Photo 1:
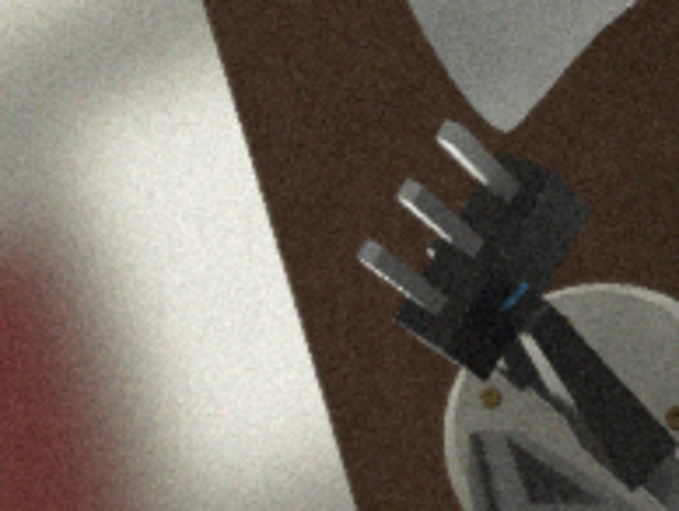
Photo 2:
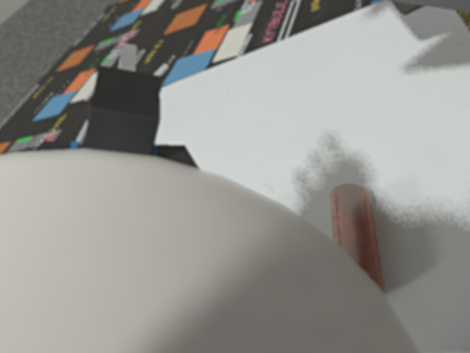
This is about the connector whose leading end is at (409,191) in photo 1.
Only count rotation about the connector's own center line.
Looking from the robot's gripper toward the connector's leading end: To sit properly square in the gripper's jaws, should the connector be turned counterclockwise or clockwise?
counterclockwise
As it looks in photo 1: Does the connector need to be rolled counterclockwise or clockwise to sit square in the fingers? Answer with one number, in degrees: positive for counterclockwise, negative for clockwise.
-9
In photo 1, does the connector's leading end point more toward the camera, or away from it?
toward
